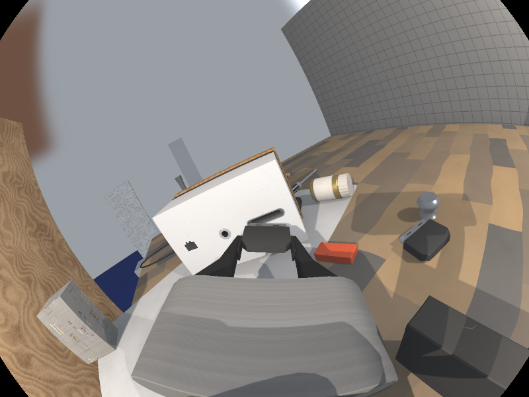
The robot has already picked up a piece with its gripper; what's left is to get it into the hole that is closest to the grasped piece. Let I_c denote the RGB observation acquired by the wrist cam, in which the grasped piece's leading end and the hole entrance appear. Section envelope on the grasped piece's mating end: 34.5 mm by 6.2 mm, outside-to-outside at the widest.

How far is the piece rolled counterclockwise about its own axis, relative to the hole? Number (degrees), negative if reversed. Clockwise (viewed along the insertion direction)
-24
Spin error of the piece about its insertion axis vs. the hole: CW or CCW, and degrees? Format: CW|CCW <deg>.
CW 24
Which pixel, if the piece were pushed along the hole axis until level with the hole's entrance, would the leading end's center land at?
[267, 222]
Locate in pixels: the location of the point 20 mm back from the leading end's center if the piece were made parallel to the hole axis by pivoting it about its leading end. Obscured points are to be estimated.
[267, 238]
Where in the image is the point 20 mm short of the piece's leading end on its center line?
[266, 238]
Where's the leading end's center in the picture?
[267, 226]
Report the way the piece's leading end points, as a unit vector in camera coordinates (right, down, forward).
[0.04, -0.37, 0.93]
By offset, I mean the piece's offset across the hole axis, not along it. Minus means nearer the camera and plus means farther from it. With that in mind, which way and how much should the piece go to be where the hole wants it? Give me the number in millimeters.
-4.1 mm
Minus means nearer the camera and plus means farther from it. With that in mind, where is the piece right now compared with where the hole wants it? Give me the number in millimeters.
+4.1 mm
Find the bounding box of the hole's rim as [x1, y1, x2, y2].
[246, 208, 284, 227]
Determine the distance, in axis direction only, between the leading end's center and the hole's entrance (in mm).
7.4
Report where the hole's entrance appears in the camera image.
[265, 218]
